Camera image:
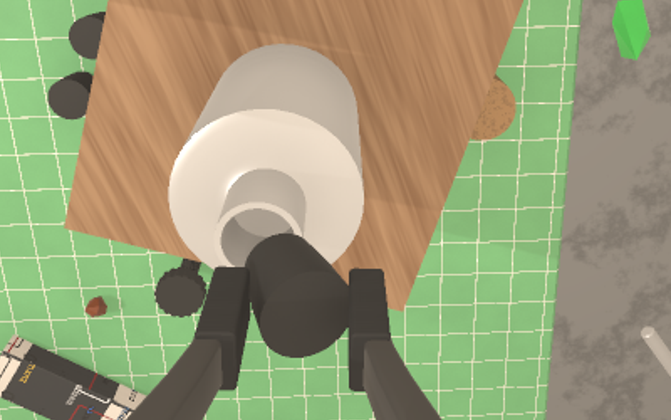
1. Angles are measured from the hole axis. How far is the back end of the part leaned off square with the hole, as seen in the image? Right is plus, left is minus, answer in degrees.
20°
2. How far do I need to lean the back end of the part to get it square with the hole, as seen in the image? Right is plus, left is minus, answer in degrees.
-20°
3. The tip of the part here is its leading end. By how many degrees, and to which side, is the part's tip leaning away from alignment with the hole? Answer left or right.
20 degrees, left
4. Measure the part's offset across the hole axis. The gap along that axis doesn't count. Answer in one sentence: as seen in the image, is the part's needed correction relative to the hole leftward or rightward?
Its needed correction is leftward.
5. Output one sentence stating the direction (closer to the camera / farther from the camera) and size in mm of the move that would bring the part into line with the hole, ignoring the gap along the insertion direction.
Move it 9 mm farther from the camera.
